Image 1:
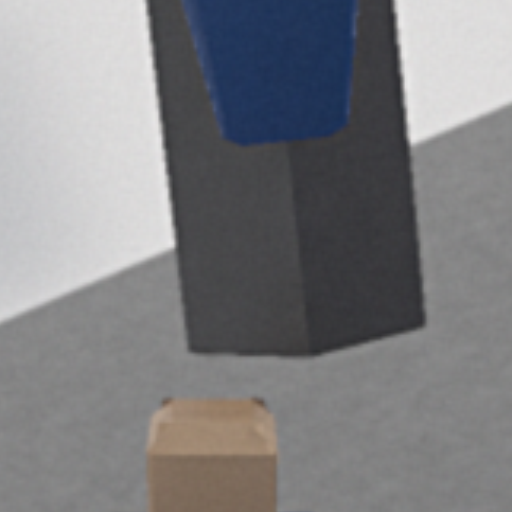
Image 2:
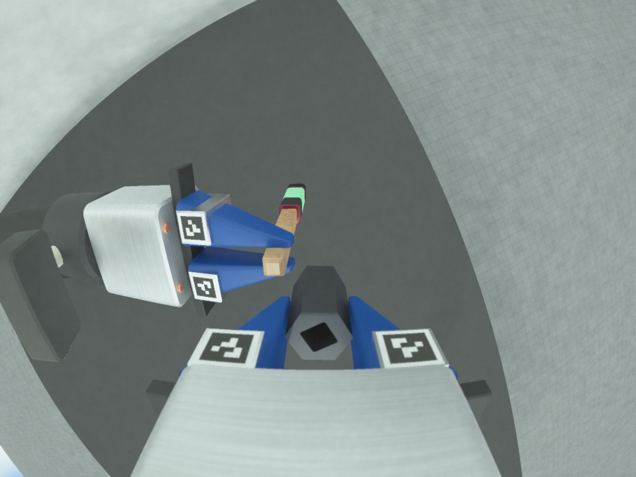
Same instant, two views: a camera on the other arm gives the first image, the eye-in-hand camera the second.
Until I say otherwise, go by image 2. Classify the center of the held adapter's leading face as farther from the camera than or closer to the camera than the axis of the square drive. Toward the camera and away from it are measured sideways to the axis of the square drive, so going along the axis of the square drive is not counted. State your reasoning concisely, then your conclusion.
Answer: Image 2: leading end at (319, 286), square drive at (272, 268)
Image 1: leading end at (305, 325), square drive at (212, 411)
Let g be the gap along the axis, d the offset away from image 2's camera, and s the offset to the right in image 2
s ≈ 21.8 mm
In image 2 it looks 1.5 mm out along the axis: 0.53 g + 0.84 d - 0.13 s = 1.5
In image 1 it looks 7.5 mm out along the axis: 0.95 g - 0.06 d + 0.3 s = 7.5
Solving: g = 1.3 mm, d = 4.3 mm
Answer: Farther
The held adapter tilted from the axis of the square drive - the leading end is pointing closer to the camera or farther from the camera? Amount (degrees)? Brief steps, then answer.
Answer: If it were straight, the held adapter would be seen about 34° from end-on
It's seen about 27° from end-on
Its rear end leans 34 - 27 = 7° closer to the camera, so its leading end points farther from the camera
Answer: Farther, 7 deg
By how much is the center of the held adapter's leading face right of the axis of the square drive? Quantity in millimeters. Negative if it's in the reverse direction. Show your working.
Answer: Leading end at (319, 286), square drive at (272, 268)
Gap along the axis ≈ 1.3 mm
Pushed straight on, it lands at (319, 284)
Its miss has a component of 48.7 px right
Scale that way ≈ 2.23 px/mm
Offset = 48.7 / 2.23 = 21.8 mm
Answer: 21.8
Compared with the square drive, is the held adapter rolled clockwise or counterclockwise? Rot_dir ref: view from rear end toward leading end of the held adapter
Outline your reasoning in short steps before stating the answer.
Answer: Across its leading end, its midline runs from (300, 295) to (339, 276)
Matched to the square drive, that would run from (297, 286) to (342, 286)
So it's rolled about 29° counterclockwise
Answer: Counterclockwise
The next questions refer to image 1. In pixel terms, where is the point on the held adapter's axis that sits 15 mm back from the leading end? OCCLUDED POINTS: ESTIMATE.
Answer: (287, 157)
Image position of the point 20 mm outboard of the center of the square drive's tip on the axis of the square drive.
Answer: (210, 144)
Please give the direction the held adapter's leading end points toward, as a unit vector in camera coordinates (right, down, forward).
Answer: [0.11, 0.98, 0.19]
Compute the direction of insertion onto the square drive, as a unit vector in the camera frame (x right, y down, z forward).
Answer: [0.00, 0.98, 0.21]
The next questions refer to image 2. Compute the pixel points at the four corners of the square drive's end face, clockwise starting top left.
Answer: (263, 261), (281, 261), (282, 276), (265, 276)
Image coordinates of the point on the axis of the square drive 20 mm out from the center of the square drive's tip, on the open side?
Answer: (265, 294)
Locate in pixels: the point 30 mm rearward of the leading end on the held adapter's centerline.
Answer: (319, 323)
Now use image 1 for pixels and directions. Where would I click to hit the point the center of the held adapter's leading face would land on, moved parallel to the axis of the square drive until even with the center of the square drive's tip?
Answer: (305, 340)
